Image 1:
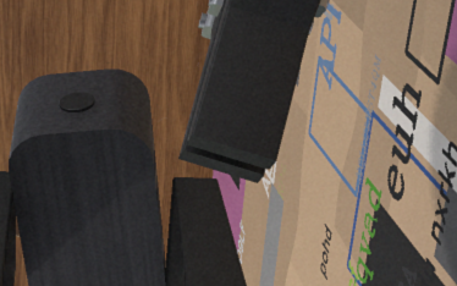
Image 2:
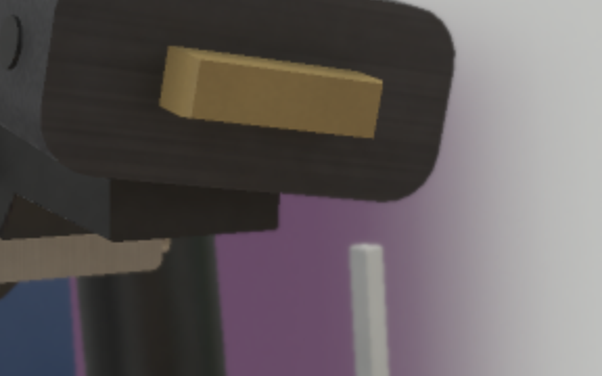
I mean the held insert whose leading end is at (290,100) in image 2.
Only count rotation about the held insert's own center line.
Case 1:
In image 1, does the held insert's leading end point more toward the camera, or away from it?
away
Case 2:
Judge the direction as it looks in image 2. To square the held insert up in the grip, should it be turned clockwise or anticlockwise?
anticlockwise
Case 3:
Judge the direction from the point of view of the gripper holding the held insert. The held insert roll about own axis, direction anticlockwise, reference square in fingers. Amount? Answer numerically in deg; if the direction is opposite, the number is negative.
8
